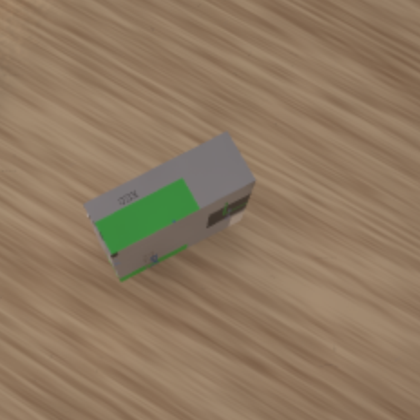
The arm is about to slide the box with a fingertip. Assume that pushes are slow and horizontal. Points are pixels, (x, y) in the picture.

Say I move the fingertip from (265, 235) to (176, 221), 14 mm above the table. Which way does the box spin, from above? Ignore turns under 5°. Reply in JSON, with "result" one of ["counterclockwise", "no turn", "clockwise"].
{"result": "counterclockwise"}
